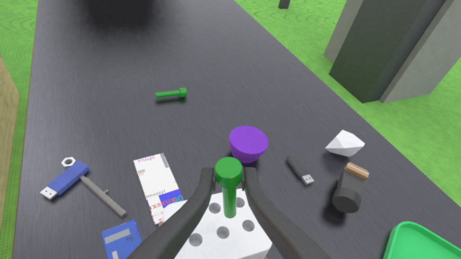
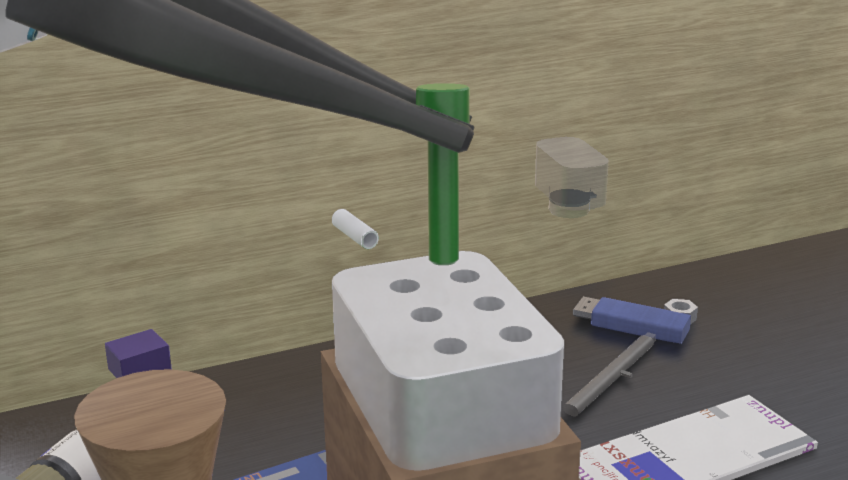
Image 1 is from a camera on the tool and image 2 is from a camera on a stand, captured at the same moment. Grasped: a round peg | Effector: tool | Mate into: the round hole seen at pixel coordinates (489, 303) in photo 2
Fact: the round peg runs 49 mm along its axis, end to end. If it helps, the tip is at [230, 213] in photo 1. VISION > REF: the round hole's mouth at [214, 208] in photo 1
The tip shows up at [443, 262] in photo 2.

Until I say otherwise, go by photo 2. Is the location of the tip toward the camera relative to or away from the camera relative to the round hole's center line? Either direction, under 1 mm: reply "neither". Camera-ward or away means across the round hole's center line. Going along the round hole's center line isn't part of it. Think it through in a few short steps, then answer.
Photo 2: tip at [443, 262], round hole at [489, 303]
Photo 1: tip at [230, 213], round hole at [214, 208]
Let g be the gap along the axis, d the offset away from photo 2's camera, and s the offset to the right in photo 2
s ≈ -13.1 mm
In photo 2 it looks 11.3 mm out along the axis: 0.89 g + 0.46 d + 0.01 s = 11.3
In photo 1 it looks 10.7 mm across the axis (right is positive): -0.99 d - 0.12 s = 10.7
Solving: g = 17.6 mm, d = -9.2 mm
Answer: Toward

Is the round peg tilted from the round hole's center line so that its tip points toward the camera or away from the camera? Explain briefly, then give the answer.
Tip at [443, 262]
30 mm back along its center line: [443, 157]
If it were straight, that would be at [443, 162]
The difference has a component of 6.7 px away from the camera
At about 1.3 px/mm, that's 6.7 / 1.3 = 5.2 mm
Its top leans asin(5.2 / 30) = 10° that way, so its tip points toward the camera
Answer: Toward

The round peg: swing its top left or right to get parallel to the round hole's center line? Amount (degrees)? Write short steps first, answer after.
Tip at [443, 262]
30 mm back along its center line: [443, 157]
If it were straight, that would be at [443, 162]
The difference has a component of 0.9 px left
At about 3.67 px/mm, that's 0.9 / 3.67 = 0.2 mm
Its top leans asin(0.2 / 30) = 0° that way
Answer: 0°
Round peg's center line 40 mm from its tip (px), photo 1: [228, 177]
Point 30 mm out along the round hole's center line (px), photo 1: [219, 184]
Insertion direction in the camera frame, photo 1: [-0.15, 0.71, 0.69]
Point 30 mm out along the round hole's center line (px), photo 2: [490, 209]
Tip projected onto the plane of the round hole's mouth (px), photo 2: [443, 318]
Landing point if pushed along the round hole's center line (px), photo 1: [226, 225]

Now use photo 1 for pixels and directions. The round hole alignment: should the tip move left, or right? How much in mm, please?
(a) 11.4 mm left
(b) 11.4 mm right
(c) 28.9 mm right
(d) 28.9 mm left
a

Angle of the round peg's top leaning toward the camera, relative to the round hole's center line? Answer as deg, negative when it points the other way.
+2

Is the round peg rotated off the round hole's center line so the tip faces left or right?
Right
